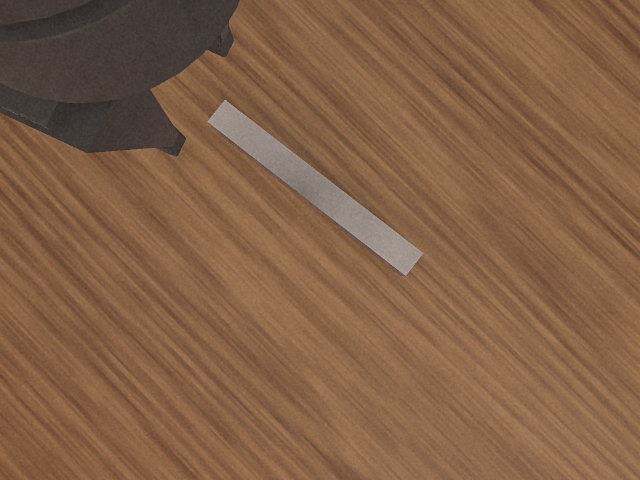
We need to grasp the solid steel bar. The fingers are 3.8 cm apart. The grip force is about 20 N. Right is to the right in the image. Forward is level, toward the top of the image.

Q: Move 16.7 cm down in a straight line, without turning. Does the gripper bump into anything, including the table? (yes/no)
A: yes
